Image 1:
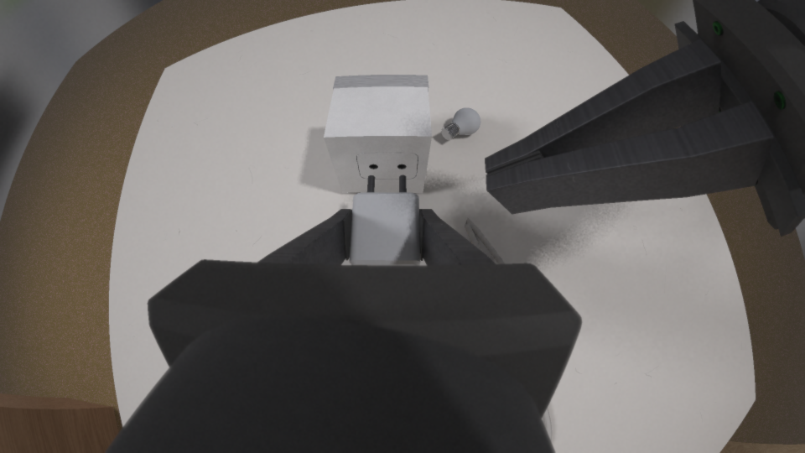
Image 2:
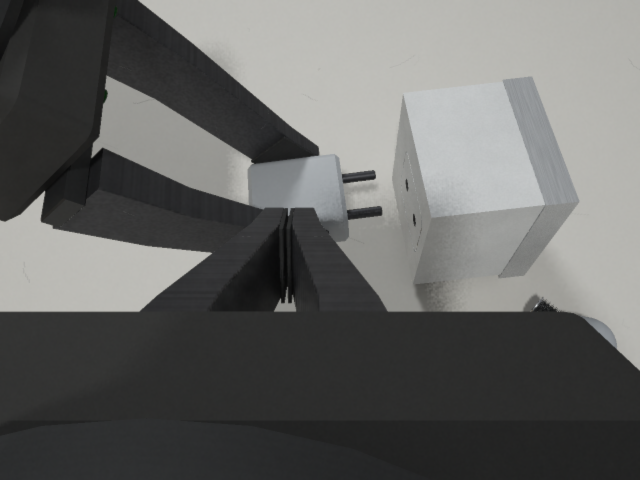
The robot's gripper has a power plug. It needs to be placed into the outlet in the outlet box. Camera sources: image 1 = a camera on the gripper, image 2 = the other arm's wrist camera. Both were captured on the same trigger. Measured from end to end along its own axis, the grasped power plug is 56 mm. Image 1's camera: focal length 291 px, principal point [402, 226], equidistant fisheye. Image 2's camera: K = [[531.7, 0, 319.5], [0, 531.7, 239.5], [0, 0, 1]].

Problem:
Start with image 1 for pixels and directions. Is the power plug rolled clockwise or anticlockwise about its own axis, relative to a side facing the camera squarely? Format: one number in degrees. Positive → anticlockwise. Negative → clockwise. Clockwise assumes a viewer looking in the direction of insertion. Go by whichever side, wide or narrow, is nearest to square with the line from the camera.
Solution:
3
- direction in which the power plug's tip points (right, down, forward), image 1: [0.00, -0.94, 0.35]
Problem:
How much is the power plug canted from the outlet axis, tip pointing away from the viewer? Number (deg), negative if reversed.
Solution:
-1
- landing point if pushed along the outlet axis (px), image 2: [413, 188]
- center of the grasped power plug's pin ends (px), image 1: [387, 176]
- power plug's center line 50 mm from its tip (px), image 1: [385, 256]
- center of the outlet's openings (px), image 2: [410, 202]
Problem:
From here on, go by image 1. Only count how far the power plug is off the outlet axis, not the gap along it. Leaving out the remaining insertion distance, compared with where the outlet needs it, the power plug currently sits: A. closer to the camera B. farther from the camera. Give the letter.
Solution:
A
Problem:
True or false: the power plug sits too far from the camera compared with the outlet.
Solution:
False
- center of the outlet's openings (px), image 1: [387, 166]
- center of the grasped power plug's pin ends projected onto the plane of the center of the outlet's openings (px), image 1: [387, 155]
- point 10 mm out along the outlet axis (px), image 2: [389, 204]
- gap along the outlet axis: 16 mm
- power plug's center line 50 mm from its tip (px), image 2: [266, 206]
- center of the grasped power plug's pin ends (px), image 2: [378, 192]
